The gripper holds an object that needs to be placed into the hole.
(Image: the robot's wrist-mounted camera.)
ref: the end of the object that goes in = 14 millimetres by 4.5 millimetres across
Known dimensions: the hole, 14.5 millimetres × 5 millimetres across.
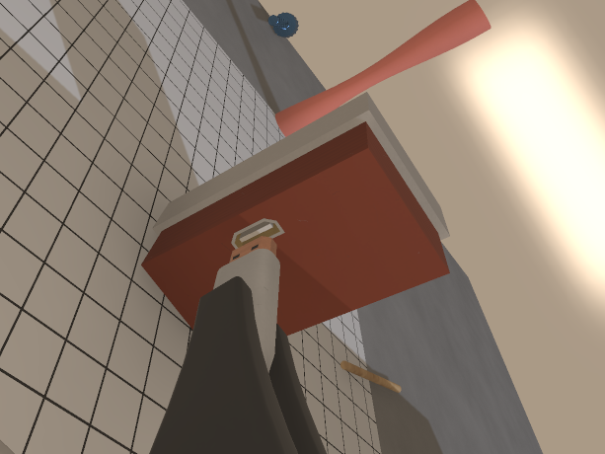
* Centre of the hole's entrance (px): (255, 234)
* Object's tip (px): (251, 248)
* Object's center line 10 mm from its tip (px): (248, 271)
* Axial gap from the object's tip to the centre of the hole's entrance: 7 mm
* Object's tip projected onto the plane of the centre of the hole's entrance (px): (255, 235)
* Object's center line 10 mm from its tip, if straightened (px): (244, 271)
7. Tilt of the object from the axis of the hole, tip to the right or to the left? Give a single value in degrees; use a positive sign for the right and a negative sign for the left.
-5
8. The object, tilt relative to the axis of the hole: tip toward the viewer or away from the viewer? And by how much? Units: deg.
Away, 1°
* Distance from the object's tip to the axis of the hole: 0 mm
